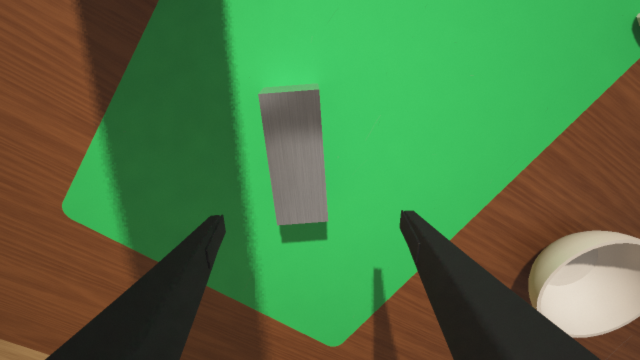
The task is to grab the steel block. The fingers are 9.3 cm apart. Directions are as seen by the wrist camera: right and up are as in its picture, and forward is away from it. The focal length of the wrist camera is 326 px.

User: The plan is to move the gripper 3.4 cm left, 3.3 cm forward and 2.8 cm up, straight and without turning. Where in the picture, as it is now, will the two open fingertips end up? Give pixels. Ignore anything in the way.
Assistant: [186, 171] and [334, 168]

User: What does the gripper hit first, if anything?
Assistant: Nothing

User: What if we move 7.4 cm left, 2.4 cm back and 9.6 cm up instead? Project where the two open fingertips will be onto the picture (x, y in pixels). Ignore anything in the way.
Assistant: [45, 18] and [251, 16]

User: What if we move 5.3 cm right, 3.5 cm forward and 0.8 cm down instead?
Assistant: [324, 228] and [470, 224]

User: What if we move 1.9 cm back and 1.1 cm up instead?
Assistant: [212, 205] and [409, 200]

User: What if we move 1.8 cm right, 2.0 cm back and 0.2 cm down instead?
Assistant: [249, 233] and [447, 228]
